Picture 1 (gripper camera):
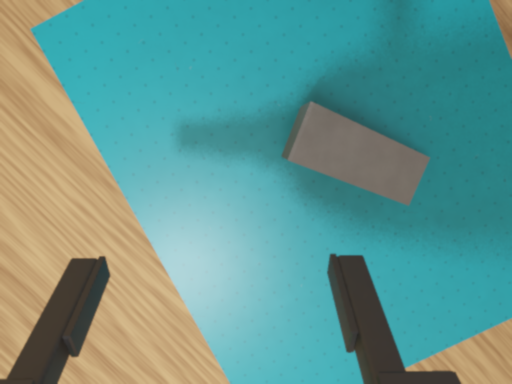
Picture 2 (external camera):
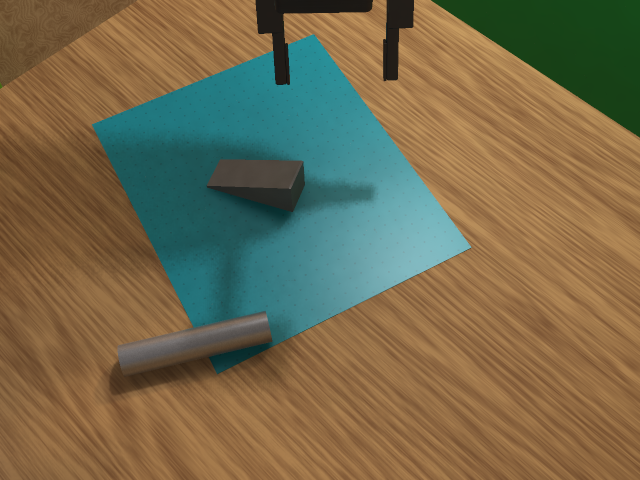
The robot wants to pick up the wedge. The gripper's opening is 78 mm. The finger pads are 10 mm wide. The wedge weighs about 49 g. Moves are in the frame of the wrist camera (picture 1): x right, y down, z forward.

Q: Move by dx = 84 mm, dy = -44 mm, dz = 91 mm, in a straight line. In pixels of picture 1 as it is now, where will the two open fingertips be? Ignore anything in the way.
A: [309, 161] and [440, 160]

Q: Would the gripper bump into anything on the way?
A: Yes.
